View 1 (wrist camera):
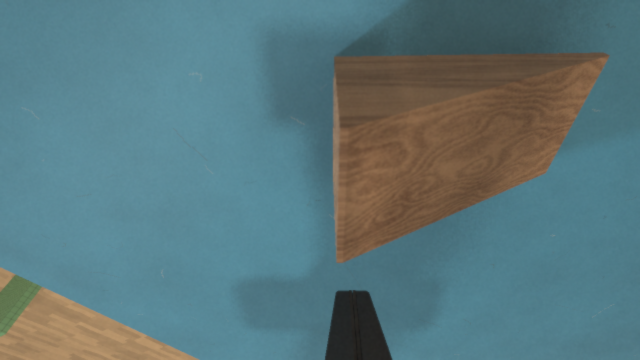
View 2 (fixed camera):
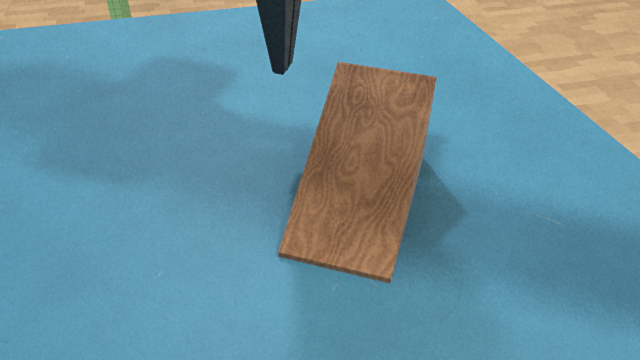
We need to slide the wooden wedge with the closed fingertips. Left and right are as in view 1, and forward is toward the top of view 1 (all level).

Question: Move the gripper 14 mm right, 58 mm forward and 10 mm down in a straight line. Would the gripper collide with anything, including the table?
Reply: Yes.
